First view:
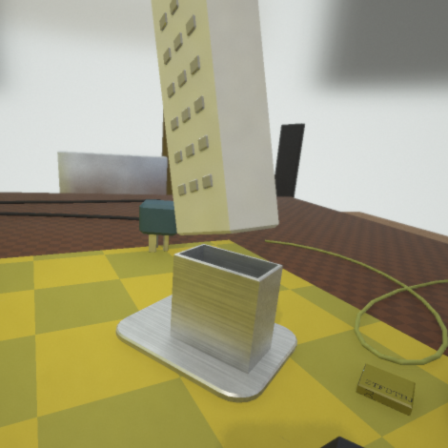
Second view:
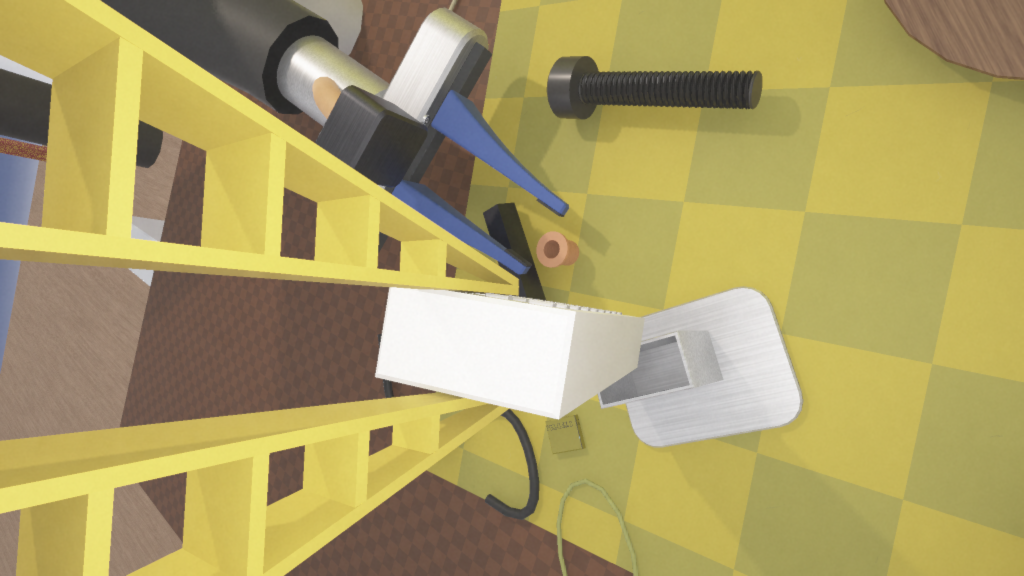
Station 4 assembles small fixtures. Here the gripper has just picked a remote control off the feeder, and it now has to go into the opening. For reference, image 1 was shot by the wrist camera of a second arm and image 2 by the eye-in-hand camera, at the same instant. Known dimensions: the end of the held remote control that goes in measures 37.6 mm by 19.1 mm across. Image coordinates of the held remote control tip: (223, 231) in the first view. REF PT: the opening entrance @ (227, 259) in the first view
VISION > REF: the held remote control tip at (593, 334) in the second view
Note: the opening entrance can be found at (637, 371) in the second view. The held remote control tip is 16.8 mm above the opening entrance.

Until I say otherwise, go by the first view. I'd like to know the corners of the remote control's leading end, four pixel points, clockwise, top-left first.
(180, 235), (217, 230), (274, 227), (231, 233)

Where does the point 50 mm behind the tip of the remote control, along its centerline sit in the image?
(208, 90)

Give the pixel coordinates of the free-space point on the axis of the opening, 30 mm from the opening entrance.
(234, 189)

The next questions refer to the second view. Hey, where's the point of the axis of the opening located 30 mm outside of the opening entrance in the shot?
(605, 376)

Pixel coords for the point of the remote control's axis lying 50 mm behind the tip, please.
(563, 337)

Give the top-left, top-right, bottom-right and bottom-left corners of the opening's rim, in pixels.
(591, 358), (675, 335), (689, 385), (602, 404)

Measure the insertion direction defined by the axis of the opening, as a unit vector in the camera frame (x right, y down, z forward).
[0.58, 0.06, 0.82]

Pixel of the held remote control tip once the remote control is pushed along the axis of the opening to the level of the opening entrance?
(611, 334)

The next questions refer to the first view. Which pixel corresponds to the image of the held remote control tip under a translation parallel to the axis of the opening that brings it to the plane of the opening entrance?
(219, 275)

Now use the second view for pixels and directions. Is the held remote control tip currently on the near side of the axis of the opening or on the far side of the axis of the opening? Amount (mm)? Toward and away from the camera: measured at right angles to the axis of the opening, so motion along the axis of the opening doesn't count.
far side, 9.7 mm

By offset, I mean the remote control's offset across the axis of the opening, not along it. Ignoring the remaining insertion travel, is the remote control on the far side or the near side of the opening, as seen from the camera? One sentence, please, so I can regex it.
It is on the far side.

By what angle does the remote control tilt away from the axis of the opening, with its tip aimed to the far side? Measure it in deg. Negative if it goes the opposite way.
16

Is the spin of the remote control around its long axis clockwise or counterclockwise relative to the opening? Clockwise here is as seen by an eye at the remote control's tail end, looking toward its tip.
clockwise

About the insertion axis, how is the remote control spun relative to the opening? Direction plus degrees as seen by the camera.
CW 26°

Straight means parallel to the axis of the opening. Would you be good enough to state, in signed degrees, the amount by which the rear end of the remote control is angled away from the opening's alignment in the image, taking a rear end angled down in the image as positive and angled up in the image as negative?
+2°

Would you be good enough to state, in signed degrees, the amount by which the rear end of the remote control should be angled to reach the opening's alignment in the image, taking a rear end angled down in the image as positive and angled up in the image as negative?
-2°

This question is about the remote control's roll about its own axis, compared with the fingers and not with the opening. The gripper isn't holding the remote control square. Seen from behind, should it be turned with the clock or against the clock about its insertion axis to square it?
It should be turned against the clock.

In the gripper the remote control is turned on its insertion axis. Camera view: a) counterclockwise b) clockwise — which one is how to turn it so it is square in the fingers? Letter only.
a

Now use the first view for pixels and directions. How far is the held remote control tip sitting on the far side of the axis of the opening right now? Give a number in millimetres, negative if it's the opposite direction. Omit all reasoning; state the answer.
-18.6

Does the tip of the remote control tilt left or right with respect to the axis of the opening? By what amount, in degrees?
right, 11°

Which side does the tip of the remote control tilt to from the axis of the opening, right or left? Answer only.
right
